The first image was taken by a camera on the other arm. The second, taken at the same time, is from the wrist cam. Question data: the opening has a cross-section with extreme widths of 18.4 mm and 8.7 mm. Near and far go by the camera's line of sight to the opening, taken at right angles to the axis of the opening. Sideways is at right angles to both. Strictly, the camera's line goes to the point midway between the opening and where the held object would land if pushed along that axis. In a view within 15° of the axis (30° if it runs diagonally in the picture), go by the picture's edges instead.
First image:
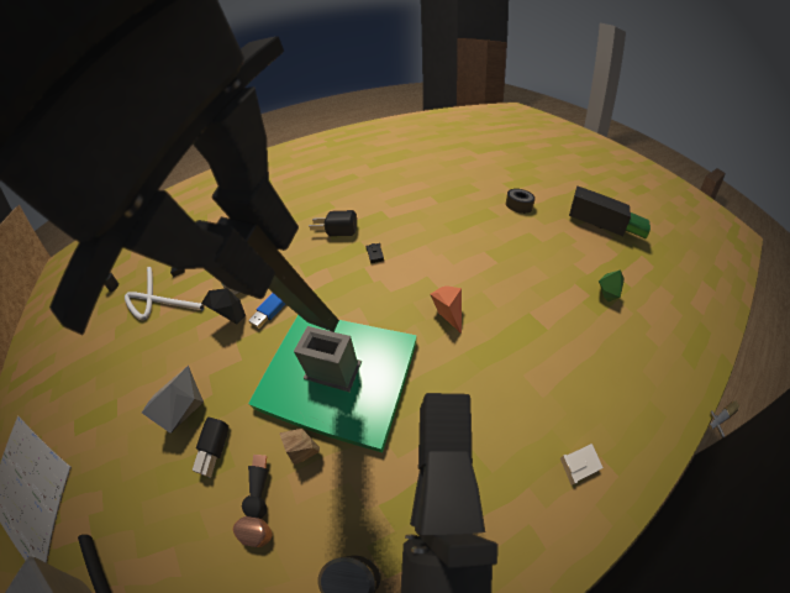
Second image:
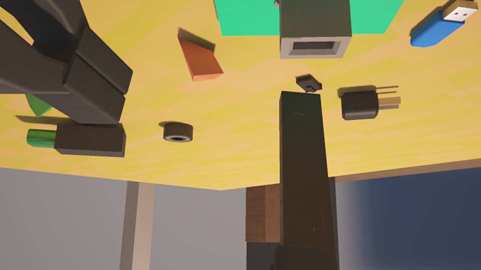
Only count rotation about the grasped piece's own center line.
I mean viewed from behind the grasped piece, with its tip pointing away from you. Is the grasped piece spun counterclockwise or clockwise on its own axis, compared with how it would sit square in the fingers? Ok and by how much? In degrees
clockwise, 2°
